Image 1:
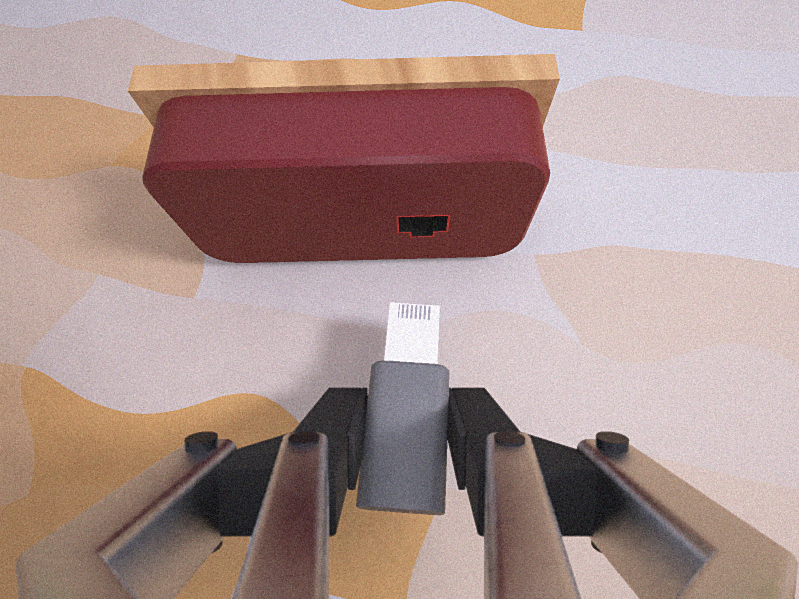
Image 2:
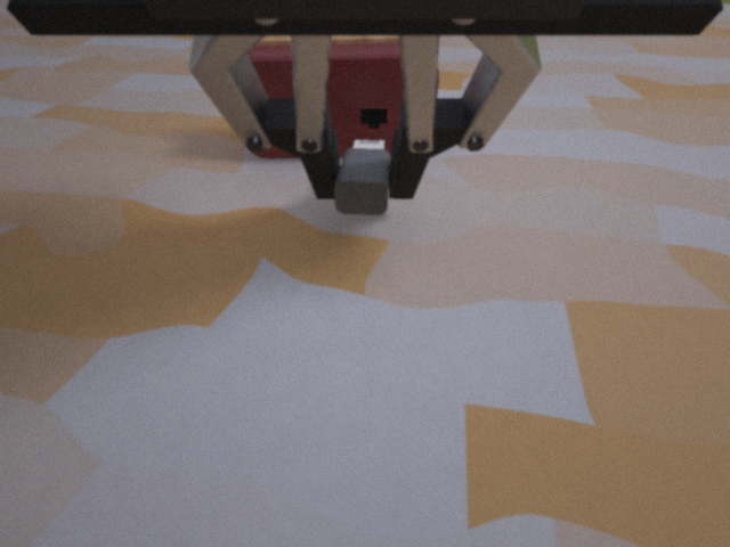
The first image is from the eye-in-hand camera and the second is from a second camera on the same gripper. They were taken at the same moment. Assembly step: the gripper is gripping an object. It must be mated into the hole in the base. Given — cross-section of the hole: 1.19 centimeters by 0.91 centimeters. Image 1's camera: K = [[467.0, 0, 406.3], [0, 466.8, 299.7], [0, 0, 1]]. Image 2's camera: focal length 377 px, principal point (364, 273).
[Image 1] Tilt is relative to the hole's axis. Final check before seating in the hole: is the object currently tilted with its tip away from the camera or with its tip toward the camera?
It is tilted with its tip 5.8° away from the camera.

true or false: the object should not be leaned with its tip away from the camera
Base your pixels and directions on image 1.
true

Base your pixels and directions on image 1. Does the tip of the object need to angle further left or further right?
Further left

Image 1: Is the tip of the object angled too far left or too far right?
Too far right

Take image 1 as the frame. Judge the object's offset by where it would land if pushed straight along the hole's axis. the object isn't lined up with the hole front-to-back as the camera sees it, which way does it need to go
forward, toward the camera

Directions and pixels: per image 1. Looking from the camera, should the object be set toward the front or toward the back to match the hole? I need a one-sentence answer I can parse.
It should be set toward the front.

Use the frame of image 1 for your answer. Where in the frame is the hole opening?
(422, 223)

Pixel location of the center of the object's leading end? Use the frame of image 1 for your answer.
(414, 310)

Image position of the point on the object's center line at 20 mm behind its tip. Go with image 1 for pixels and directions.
(408, 393)

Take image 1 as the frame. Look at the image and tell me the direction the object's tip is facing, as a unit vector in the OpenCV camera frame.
[0.07, -0.88, 0.46]

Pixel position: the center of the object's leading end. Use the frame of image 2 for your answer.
(369, 148)

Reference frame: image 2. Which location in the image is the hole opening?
(374, 116)

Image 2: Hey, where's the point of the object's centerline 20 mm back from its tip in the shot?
(366, 168)

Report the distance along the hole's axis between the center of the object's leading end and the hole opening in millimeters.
20.6 mm

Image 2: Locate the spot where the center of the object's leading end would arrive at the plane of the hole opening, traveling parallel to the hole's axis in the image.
(368, 126)

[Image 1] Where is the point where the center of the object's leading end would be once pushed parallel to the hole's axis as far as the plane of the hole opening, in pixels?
(412, 233)
